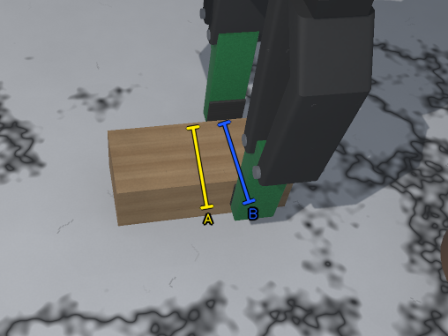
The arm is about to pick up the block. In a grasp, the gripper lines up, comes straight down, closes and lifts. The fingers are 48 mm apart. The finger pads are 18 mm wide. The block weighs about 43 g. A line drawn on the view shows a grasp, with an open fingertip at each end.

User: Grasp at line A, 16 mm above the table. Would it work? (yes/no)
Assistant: yes
